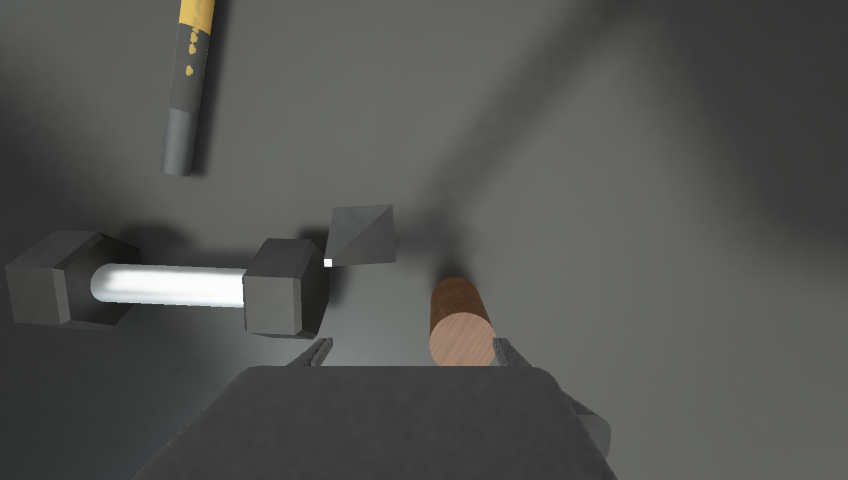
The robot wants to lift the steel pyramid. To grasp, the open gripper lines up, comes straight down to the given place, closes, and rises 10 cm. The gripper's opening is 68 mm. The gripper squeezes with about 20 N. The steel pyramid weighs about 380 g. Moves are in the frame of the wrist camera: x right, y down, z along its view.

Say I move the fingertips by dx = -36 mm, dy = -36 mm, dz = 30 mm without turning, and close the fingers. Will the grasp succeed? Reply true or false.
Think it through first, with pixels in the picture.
Open fingertips: (278, 255) and (410, 254)
Their height above the table: 61 mm
Way in: clear.
The fingers overlap it by 23 mm from their tips.
Width at the pads: 12 mm
Once gripped, the pads press on it about 15° from head-on.
Weight: about 380 g
Center of mass: (357, 240), 1 mm horizontally from the middle of where it's gripped
The pads can hold that.
Answer: true

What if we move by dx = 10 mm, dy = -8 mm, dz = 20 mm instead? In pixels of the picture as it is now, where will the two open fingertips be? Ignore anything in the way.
(364, 312) and (504, 312)

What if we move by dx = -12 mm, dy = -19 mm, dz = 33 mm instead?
(326, 287) and (455, 286)

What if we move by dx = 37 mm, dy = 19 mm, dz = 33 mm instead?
(419, 358) and (549, 358)

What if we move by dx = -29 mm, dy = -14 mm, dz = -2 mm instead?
(263, 310) and (423, 310)

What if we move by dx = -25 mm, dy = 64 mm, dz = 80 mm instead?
(327, 402) and (430, 403)

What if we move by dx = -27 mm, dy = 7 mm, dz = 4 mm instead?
(274, 354) and (427, 354)

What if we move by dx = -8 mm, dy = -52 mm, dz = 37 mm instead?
(336, 223) and (463, 222)

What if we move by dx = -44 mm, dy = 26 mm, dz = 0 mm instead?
(231, 400) and (389, 401)
